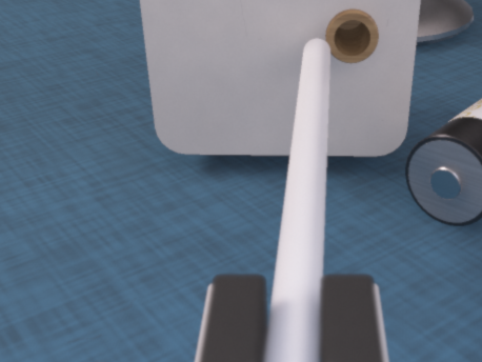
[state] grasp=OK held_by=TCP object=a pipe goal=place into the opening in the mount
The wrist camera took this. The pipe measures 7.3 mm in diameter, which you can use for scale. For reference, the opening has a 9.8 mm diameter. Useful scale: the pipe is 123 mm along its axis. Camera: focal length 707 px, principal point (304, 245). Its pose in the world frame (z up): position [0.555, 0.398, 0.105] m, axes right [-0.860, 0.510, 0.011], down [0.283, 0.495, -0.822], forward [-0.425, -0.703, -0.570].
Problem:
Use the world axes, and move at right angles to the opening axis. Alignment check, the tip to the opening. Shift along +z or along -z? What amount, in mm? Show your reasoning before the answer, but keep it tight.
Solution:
Move right ≈ 9.8 mm, along [-0.85, 0.51, 0.14]
Move farther from the camera ≈ -2.4 mm, along [-0.12, 0.07, -0.99]
z: 9.8 × 0.14 + -2.4 × -0.99 = 3.7 mm
Final answer: +z, 3.7 mm
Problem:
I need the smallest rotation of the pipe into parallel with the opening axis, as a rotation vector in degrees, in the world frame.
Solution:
[0, 0, 2]
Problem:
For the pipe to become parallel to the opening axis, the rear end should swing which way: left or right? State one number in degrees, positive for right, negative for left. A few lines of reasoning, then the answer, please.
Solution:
Tip at (317, 51)
50 mm back along its center line: (310, 133)
If it were straight, that would be at (320, 133)
The difference has a component of 10.1 px left
At about 4.72 px/mm, that's 10.1 / 4.72 = 2.1 mm
Its rear end leans asin(2.1 / 50) = 2° that way, so its tip points right
Final answer: 2
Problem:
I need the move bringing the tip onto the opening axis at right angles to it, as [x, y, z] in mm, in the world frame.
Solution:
[-8.0, 4.8, 3.7]
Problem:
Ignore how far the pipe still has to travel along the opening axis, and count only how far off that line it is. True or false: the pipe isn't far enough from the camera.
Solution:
False
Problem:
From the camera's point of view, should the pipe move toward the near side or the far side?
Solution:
Toward the near side.
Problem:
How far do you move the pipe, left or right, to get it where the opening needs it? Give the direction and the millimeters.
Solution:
9.8 mm right
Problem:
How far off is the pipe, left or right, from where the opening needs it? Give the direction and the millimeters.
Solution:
9.8 mm left
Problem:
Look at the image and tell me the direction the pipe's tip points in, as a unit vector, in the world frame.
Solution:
[-0.55, -0.84, 0.00]
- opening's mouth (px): (352, 38)
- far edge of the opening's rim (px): (353, 55)
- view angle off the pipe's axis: 19°
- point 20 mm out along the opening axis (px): (356, 65)
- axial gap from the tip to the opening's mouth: 0.3 mm
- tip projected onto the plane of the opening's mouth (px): (317, 51)
